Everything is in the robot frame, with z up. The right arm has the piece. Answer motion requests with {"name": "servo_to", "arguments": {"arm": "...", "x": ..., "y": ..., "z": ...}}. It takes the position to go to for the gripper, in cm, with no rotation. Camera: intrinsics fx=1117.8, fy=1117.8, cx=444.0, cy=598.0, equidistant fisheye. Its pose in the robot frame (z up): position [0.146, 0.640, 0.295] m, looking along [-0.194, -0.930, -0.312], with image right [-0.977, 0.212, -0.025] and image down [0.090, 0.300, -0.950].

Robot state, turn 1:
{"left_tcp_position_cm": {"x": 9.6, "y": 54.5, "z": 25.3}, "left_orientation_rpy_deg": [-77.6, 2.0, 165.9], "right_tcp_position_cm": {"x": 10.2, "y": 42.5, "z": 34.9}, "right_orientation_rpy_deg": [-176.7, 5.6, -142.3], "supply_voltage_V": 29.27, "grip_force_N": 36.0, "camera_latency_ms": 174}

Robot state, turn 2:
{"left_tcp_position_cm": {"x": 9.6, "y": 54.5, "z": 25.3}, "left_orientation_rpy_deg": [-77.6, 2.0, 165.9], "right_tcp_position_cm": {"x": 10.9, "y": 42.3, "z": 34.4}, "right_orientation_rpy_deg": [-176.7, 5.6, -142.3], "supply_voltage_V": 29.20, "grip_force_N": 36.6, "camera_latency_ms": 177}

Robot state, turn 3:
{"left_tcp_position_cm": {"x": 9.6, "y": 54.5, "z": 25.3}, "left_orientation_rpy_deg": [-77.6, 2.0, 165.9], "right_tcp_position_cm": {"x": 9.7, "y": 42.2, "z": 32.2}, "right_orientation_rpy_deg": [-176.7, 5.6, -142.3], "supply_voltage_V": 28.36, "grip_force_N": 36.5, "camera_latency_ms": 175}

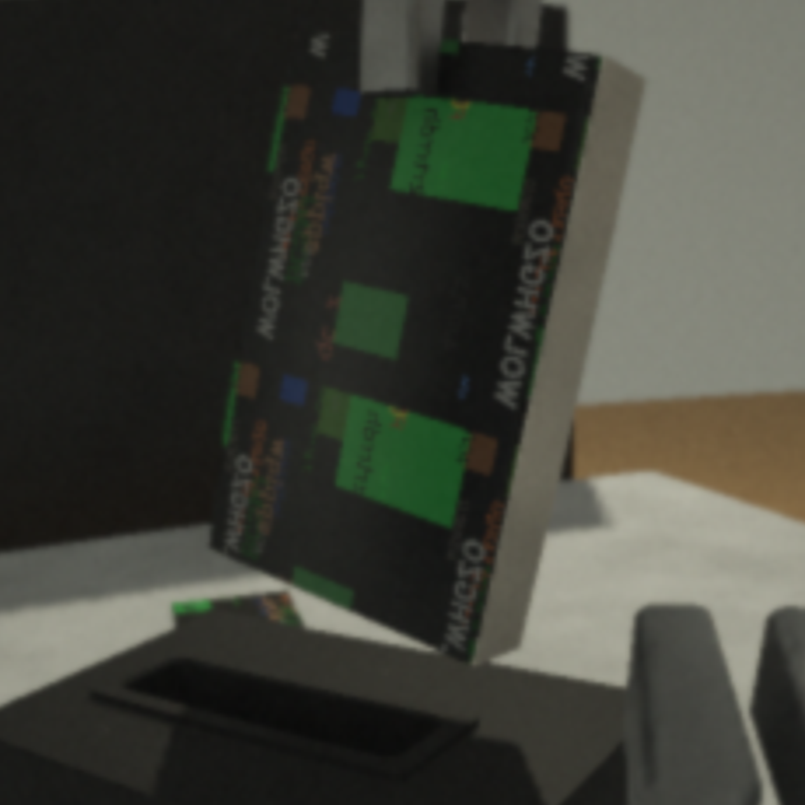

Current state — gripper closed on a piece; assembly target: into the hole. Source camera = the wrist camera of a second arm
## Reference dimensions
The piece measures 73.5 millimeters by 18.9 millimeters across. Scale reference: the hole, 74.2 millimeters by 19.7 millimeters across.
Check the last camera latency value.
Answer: 175 ms
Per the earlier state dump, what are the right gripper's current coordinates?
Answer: {"x": 9.7, "y": 42.2, "z": 32.2}
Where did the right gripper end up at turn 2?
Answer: {"x": 10.9, "y": 42.3, "z": 34.4}
